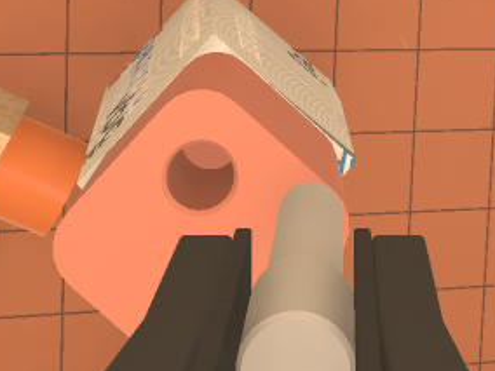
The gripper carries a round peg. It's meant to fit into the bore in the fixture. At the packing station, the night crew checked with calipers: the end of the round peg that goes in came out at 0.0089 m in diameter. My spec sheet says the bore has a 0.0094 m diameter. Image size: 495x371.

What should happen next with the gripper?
Tilt the round peg's rear end 4° right, pivoting on its tip. Shift the round peg 15.7 mm left and 3.0 mm closer to the camera. Then push it straight in.
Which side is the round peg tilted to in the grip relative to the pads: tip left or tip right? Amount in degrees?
0°
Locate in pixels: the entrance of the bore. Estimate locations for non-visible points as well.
[200, 178]
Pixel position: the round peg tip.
[311, 210]
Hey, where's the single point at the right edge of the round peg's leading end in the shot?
[334, 213]
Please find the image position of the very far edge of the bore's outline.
[196, 212]
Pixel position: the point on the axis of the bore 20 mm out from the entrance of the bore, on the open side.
[181, 240]
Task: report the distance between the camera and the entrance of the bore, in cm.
12.3 cm
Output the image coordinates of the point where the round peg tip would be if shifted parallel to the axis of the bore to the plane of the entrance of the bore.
[310, 207]
